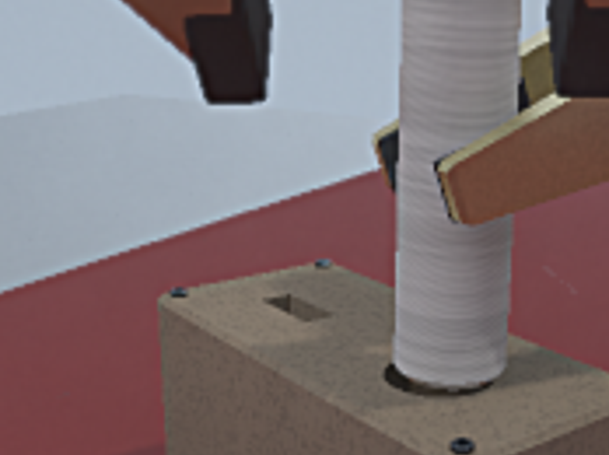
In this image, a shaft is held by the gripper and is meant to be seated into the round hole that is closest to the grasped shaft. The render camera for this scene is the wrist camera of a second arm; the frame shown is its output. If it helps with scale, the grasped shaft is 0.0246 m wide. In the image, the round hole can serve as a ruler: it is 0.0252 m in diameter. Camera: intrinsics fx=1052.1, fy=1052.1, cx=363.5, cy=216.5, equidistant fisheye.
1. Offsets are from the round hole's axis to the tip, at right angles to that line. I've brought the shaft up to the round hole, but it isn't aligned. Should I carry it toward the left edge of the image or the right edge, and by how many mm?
The left edge, 2.4 mm

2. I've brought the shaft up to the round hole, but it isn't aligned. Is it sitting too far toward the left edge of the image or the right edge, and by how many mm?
The right edge, 2.4 mm

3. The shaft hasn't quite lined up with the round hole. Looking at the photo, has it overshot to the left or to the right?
It has overshot to the right.
